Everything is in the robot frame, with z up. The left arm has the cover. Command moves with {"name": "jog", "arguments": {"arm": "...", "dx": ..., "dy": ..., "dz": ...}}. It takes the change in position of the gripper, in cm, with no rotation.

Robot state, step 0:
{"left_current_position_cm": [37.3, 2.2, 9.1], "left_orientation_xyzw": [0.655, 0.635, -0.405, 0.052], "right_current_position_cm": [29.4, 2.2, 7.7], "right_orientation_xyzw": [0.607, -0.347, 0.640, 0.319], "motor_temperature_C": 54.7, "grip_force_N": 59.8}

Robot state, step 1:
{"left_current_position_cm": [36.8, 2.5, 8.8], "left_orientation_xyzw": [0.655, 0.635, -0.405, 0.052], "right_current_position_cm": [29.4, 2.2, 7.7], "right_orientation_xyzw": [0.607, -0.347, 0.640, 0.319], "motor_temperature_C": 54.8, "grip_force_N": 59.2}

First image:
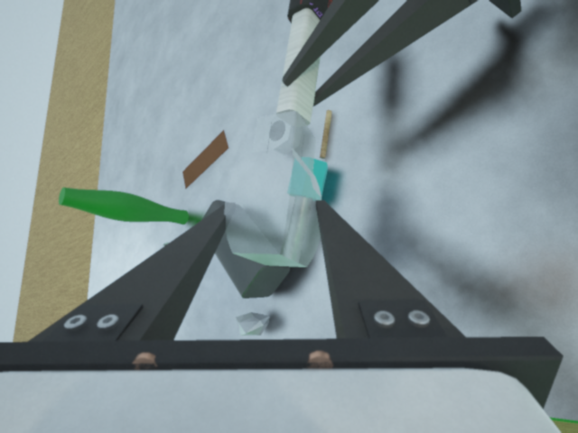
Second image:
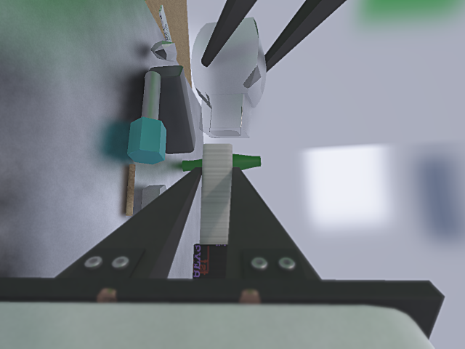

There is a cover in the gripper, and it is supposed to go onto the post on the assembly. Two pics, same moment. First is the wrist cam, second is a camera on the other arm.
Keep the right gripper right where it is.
{"name": "jog", "arguments": {"arm": "right", "dx": 0.0, "dy": 0.0, "dz": 0.0}}
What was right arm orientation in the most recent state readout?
[0.607, -0.347, 0.640, 0.319]
